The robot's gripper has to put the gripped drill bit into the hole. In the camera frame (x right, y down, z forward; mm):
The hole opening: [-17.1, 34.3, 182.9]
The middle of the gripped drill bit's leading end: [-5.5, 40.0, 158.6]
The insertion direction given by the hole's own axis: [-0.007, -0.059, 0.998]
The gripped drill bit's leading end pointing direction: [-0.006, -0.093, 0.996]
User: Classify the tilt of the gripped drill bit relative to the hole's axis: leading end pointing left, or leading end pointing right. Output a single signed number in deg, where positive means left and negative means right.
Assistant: 0

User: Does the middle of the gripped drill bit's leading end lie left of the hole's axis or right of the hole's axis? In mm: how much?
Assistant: Right, 11.4 mm

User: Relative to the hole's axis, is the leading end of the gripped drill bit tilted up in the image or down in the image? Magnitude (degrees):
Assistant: Up, 2°

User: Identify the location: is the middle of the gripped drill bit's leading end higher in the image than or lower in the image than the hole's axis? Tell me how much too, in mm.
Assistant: Lower, 4.3 mm
